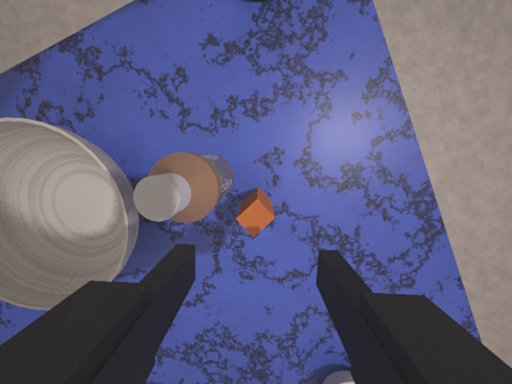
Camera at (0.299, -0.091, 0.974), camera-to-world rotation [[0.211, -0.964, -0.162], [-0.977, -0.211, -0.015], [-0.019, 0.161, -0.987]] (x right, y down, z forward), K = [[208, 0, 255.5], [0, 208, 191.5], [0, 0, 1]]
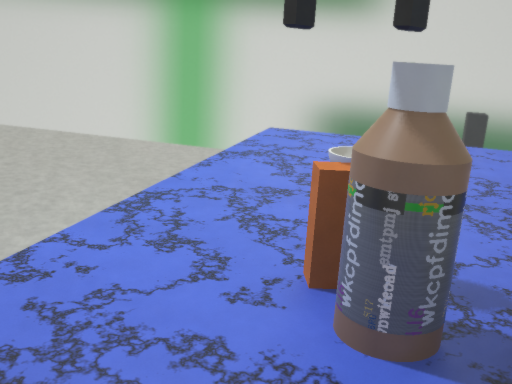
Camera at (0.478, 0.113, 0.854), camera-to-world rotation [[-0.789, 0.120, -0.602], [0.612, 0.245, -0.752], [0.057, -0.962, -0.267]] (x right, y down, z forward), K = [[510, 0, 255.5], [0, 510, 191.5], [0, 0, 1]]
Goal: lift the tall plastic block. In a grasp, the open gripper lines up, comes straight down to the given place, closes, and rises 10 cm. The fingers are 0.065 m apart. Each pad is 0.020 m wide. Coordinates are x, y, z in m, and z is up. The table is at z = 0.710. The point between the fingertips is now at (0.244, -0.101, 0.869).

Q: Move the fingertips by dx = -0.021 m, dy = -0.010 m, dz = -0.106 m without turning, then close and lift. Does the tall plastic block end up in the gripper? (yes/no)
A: no

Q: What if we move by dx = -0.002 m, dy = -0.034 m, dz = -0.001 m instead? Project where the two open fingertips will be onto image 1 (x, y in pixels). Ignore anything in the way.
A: (256, 274) and (374, 279)

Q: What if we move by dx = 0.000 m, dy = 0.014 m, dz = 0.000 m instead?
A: (170, 254) and (290, 259)
